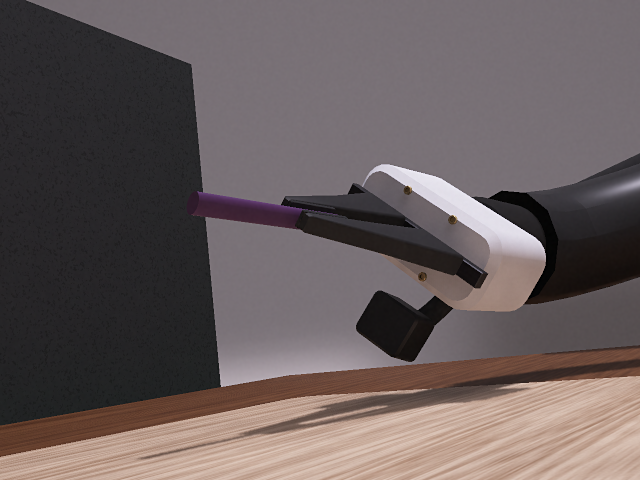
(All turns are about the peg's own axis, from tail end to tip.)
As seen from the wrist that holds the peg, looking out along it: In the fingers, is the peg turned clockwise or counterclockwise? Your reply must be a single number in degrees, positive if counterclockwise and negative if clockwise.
-6
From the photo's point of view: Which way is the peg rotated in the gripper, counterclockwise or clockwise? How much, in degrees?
6 deg counterclockwise
